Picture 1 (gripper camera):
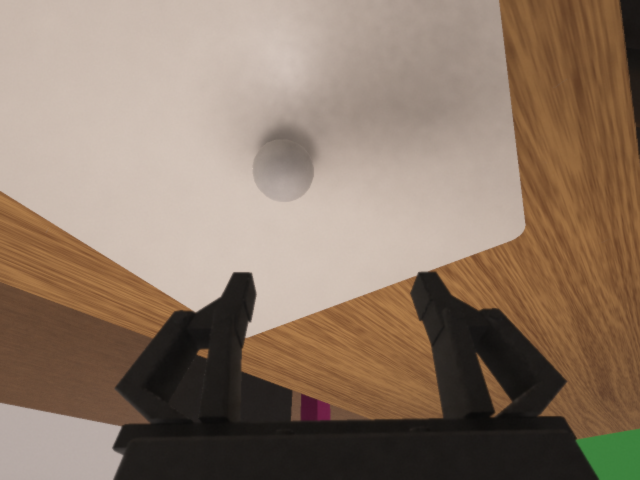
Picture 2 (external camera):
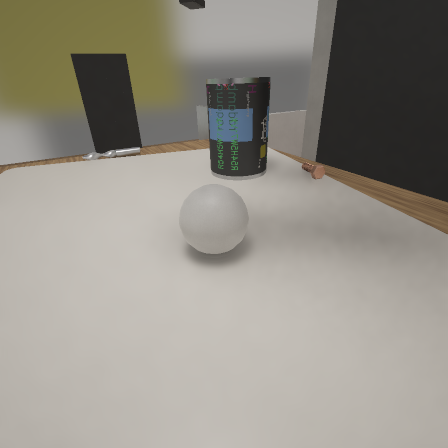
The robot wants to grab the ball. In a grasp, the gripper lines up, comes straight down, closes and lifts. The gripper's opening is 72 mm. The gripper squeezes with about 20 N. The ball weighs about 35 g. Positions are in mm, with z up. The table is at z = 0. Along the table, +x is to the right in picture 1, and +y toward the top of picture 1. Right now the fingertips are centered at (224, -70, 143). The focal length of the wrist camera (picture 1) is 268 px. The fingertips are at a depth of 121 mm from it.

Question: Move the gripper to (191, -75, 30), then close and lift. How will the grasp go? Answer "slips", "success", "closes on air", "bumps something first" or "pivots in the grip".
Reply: success

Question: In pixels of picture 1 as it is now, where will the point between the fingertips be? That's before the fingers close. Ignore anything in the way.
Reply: (282, 175)

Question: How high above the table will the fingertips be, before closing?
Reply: 30 mm
